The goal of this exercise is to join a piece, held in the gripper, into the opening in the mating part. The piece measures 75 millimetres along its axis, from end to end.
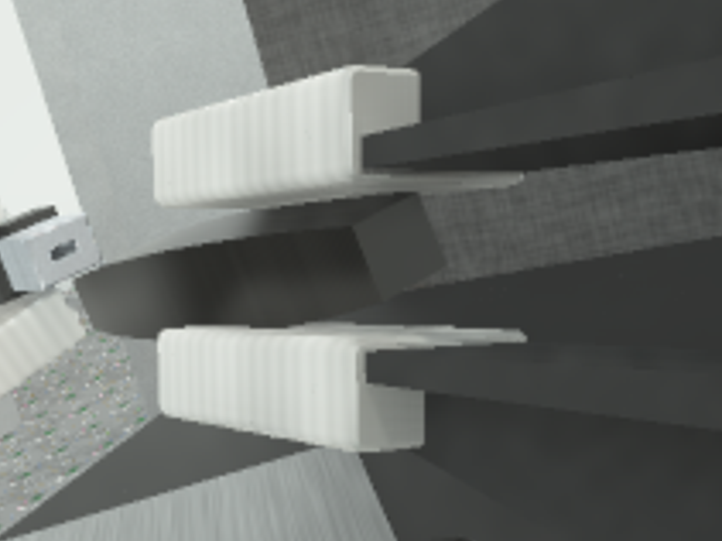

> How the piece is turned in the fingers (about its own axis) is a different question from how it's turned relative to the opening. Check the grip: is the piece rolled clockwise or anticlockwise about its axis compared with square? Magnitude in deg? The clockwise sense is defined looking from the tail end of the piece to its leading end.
Can't tell exactly from this view: somewhere between 16 degrees anticlockwise and 47 degrees anticlockwise. I'd look again from closer, or from another side.

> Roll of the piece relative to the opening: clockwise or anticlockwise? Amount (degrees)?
Can't tell exactly from this view: somewhere between 10 degrees clockwise and 22 degrees anticlockwise. A closer look or another angle would help.

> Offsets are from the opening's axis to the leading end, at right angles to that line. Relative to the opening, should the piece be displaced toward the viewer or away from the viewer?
Toward the viewer

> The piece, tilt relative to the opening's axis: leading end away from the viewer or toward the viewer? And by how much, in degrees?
away, 1 degree

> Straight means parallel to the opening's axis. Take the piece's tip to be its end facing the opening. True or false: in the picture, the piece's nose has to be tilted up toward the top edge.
True

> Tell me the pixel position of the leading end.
(76, 297)

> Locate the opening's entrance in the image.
(64, 250)

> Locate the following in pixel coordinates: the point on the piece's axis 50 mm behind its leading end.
(253, 269)

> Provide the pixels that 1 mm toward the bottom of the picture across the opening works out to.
7.2

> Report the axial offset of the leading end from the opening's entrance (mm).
1.5 mm

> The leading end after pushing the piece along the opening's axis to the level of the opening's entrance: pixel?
(72, 297)
